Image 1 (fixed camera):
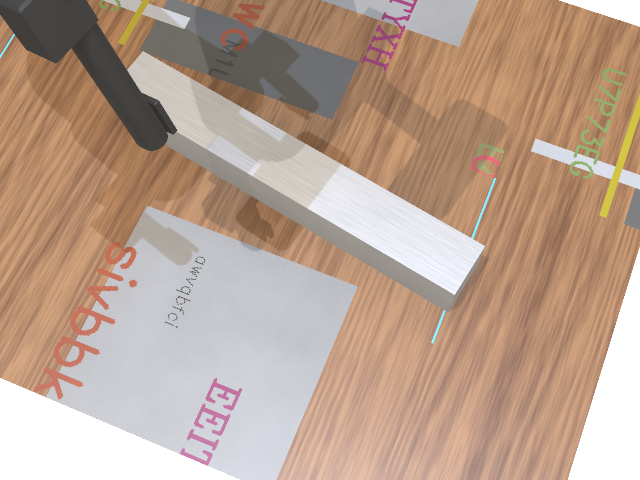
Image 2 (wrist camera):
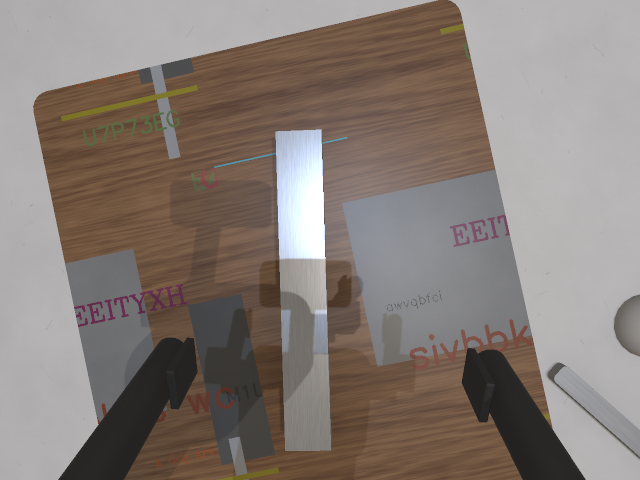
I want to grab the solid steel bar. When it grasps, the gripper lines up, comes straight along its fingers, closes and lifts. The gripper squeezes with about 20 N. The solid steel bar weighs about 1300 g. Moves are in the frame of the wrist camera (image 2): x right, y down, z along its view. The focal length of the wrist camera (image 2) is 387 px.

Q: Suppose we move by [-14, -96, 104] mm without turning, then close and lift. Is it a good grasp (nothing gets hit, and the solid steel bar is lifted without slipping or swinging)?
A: No

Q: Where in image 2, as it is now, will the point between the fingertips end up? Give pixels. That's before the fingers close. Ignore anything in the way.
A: [300, 144]

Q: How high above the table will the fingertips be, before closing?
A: 47 mm
